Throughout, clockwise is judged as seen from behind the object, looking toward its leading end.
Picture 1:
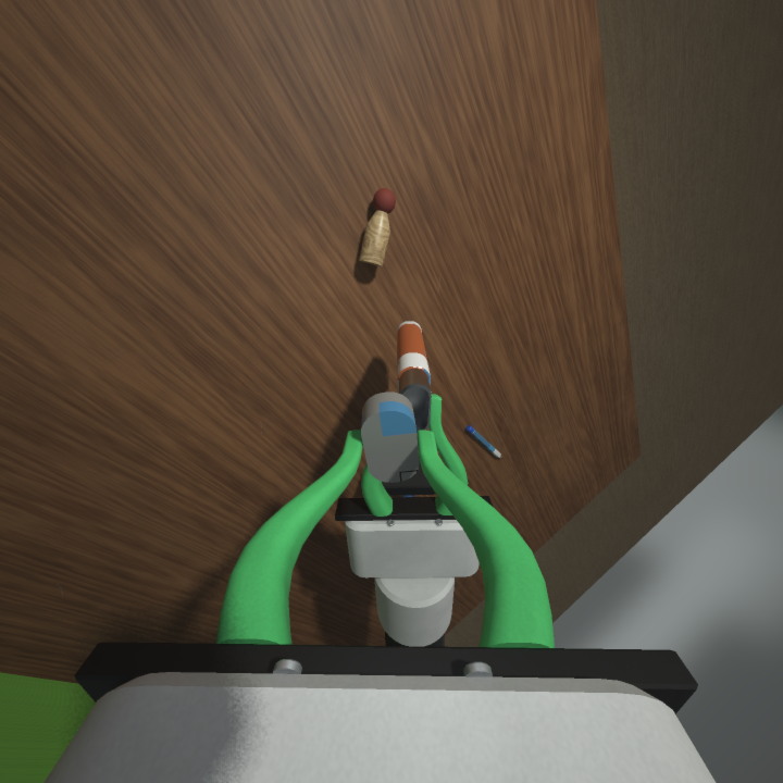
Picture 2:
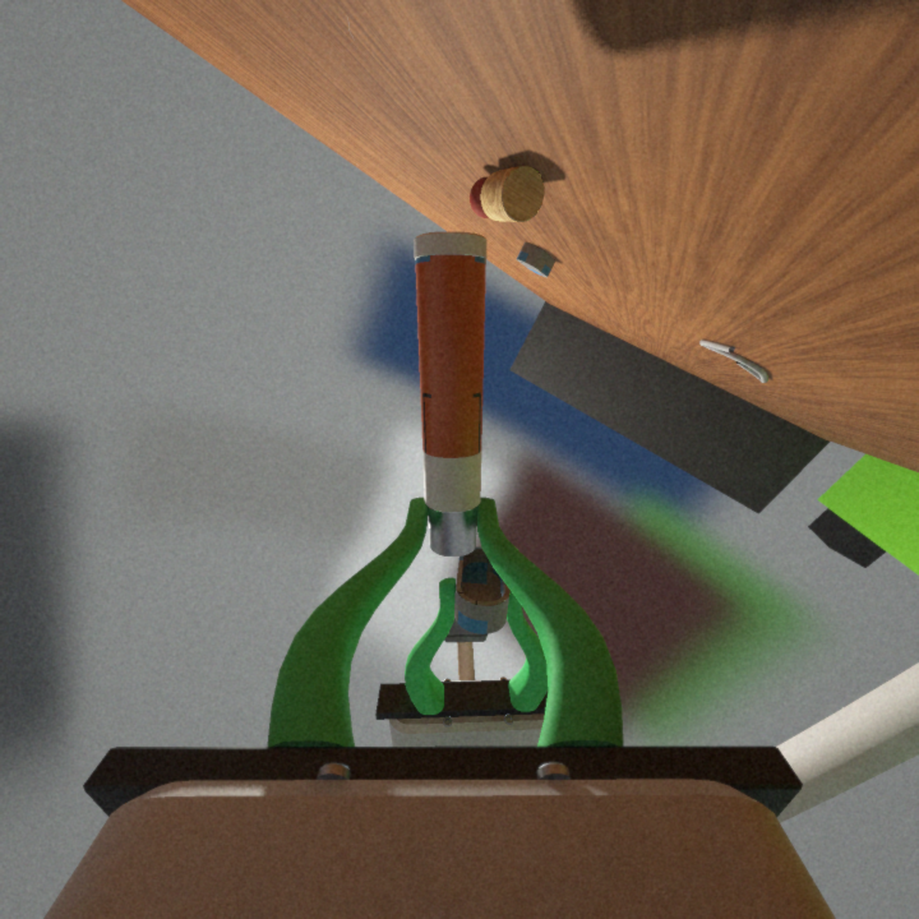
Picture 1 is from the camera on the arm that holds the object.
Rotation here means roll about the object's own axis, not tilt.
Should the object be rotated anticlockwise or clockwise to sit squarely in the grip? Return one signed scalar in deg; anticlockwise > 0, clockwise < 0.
-5.9
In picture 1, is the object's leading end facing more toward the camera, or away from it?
away
